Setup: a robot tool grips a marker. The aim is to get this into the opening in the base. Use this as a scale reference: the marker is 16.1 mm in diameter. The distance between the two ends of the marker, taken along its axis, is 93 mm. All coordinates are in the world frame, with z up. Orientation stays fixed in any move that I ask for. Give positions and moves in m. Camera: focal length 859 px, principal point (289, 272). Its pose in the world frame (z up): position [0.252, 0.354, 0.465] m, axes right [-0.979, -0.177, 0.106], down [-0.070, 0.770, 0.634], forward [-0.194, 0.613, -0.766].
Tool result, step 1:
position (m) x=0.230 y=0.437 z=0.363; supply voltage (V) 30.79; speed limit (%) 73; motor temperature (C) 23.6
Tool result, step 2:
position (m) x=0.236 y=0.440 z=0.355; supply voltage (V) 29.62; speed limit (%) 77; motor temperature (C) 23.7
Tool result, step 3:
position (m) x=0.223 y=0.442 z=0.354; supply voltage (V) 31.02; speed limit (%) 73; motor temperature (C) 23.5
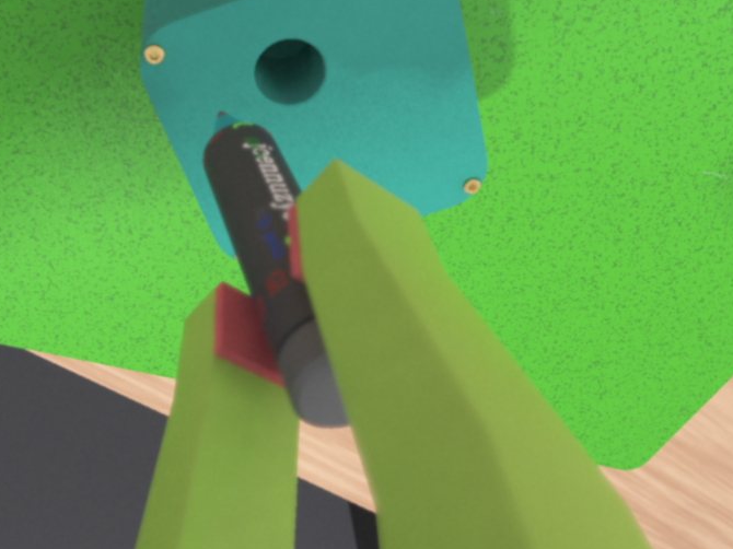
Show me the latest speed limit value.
73%
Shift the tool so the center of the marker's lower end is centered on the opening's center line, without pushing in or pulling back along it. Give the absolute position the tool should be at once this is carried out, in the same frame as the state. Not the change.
x=0.206 y=0.436 z=0.354
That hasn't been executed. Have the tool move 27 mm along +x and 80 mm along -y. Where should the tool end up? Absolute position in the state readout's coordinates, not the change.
x=0.250 y=0.362 z=0.354
